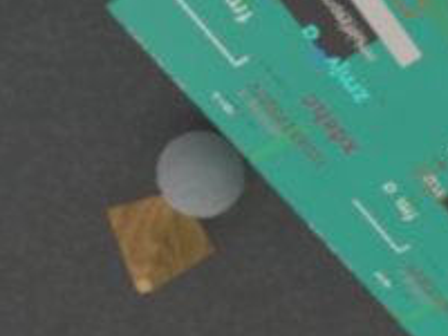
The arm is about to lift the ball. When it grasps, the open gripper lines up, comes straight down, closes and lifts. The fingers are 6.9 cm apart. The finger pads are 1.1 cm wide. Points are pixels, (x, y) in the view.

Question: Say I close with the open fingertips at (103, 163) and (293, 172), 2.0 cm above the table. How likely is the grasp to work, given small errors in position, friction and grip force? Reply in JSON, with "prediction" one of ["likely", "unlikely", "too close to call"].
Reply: {"prediction": "too close to call"}
